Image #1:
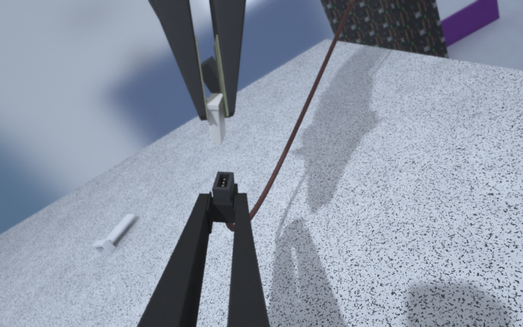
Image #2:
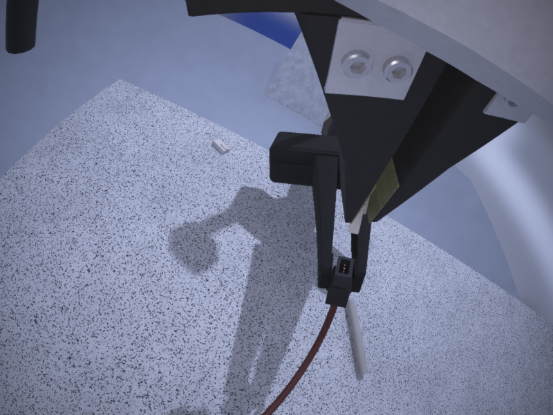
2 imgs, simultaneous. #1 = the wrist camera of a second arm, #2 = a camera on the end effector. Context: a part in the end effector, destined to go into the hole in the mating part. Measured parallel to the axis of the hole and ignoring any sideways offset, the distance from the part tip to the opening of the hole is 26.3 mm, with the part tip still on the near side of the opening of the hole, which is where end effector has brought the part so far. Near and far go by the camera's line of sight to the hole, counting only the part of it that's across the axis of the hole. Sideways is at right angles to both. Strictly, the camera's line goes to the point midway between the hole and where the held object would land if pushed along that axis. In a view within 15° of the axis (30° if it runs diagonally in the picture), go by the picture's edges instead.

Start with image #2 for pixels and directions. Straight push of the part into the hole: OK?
Yes. It's lined up and straight, so slide it straight in.
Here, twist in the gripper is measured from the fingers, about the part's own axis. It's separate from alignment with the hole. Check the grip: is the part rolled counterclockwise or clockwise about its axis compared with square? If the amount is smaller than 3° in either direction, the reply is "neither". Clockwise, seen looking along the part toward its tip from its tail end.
clockwise
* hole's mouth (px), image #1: (223, 180)
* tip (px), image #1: (218, 138)
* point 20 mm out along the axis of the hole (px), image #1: (220, 149)
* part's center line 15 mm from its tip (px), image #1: (215, 109)
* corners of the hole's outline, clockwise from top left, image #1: (220, 173), (229, 174), (226, 187), (216, 186)
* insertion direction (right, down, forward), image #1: [0.00, 0.80, 0.60]
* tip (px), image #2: (353, 227)
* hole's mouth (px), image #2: (344, 266)
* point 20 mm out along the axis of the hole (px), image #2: (351, 237)
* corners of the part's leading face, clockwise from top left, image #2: (349, 219), (359, 221), (358, 234), (347, 232)
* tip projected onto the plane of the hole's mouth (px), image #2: (344, 266)
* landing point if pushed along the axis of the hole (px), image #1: (223, 180)
